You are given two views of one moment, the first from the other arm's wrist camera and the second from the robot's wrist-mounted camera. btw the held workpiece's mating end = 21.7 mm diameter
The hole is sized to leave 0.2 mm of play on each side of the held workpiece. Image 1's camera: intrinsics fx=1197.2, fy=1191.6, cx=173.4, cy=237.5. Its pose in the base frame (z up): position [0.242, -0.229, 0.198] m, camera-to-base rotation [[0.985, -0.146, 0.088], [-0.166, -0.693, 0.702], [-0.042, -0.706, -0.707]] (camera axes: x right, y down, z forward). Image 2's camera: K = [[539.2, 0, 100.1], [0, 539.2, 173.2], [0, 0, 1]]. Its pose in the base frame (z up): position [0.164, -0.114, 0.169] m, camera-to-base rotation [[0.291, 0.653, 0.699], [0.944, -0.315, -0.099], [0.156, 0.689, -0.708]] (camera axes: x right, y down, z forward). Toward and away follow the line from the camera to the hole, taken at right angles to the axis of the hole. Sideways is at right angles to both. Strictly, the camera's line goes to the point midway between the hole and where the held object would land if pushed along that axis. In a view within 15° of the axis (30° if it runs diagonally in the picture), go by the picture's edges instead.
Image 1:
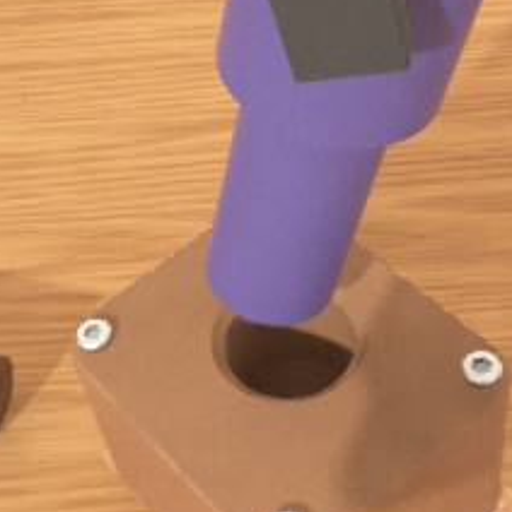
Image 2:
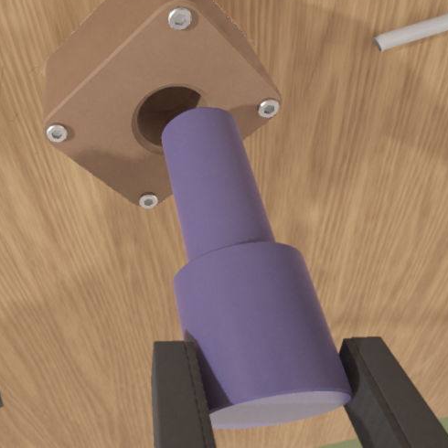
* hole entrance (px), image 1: [288, 335]
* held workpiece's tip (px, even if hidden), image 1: [268, 279]
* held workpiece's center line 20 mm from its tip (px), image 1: [291, 198]
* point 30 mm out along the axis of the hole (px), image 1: [271, 220]
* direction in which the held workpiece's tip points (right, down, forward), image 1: [-0.12, 0.65, 0.75]
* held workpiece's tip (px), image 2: [197, 127]
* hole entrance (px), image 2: [173, 121]
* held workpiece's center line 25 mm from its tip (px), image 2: [217, 199]
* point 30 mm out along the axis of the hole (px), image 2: [191, 183]
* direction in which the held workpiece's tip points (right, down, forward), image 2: [-0.10, -0.81, 0.58]
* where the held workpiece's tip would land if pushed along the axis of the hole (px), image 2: [192, 112]
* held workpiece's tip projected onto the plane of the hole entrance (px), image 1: [273, 309]
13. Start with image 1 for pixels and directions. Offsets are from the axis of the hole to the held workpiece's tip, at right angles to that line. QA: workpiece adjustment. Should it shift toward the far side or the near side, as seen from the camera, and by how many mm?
Near side, 5.8 mm
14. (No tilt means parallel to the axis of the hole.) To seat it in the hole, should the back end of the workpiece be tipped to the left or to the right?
left
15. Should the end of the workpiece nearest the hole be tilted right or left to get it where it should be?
right
